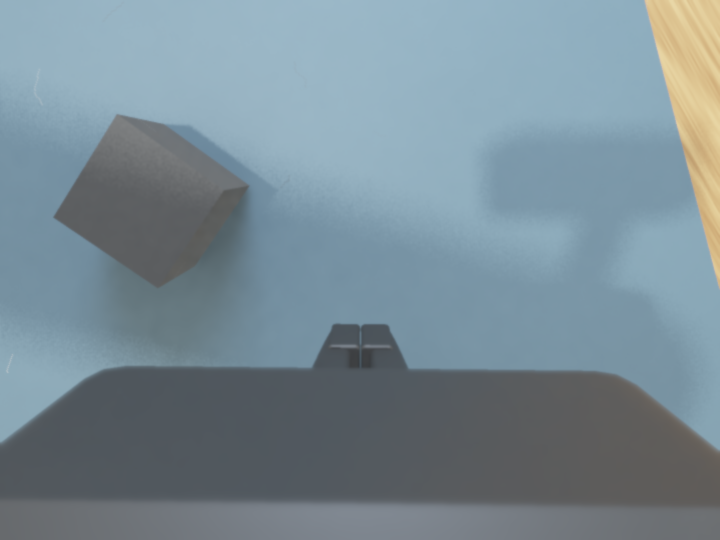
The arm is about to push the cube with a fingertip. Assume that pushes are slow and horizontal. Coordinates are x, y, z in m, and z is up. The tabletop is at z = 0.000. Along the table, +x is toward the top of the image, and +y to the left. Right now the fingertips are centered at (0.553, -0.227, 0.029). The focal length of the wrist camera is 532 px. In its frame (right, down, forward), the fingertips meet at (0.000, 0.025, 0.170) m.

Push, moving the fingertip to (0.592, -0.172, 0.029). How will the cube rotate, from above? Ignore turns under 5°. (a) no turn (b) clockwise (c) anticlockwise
a
